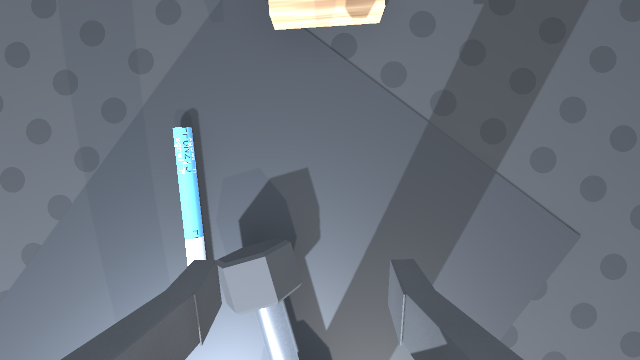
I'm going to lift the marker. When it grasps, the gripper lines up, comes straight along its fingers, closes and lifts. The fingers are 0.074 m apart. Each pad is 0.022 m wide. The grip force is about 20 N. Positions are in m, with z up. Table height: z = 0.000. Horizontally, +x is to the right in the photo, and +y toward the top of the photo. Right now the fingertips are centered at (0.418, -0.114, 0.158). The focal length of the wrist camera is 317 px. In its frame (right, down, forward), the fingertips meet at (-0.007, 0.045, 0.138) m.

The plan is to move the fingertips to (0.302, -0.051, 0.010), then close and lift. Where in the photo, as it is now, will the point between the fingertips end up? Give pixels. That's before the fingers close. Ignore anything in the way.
(188, 156)

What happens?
It's held firmly, and lifts cleanly.
